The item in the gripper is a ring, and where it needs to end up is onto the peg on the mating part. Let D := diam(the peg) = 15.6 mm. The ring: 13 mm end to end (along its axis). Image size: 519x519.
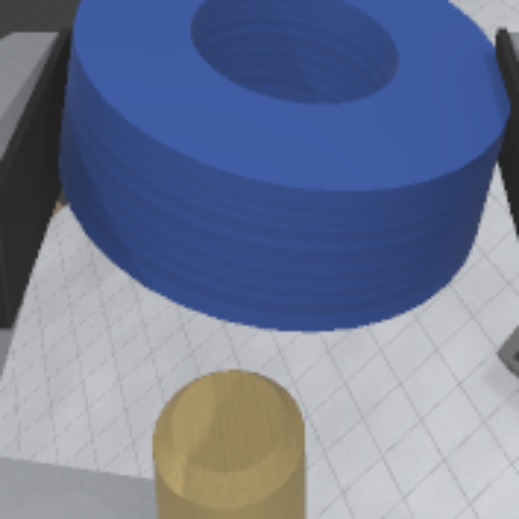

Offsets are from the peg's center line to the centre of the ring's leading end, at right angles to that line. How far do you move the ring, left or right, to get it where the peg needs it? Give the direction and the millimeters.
4.9 mm left

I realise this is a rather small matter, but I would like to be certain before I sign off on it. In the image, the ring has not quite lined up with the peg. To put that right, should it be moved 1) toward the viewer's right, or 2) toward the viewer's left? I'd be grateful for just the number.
2

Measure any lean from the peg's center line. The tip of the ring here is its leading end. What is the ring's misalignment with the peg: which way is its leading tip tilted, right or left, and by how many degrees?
Left, 10 degrees

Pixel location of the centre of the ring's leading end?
(271, 161)

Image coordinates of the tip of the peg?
(228, 419)

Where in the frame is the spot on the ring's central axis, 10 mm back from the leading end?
(289, 69)

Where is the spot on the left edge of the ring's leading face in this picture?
(60, 141)

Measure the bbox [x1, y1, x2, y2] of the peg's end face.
[171, 371, 285, 472]

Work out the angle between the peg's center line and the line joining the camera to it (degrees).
41 degrees

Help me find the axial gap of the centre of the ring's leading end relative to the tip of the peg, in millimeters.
30.7 mm

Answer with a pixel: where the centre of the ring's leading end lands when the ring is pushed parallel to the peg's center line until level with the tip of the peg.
(276, 418)

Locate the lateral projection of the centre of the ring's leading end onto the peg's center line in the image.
(218, 162)
